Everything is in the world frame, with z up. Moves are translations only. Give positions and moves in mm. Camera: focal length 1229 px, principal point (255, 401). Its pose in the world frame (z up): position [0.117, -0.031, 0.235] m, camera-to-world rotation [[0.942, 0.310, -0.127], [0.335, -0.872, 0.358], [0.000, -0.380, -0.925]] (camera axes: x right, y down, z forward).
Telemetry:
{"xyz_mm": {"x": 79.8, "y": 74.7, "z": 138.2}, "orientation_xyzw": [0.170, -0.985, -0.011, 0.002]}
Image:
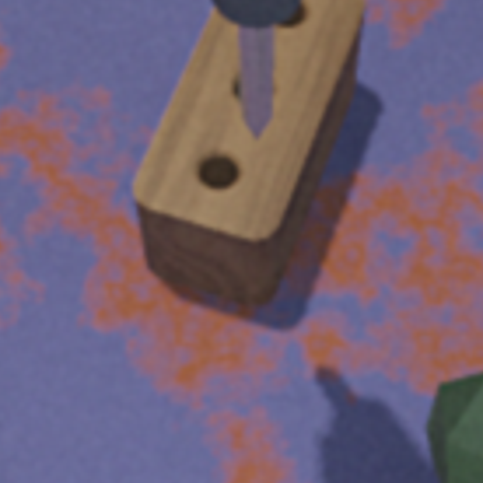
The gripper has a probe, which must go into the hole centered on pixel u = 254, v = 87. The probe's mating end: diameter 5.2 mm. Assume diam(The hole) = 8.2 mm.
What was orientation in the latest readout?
[0.170, -0.985, -0.011, 0.002]

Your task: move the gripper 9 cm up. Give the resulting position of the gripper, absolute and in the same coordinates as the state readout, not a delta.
{"x": 79.8, "y": 74.7, "z": 228.2}
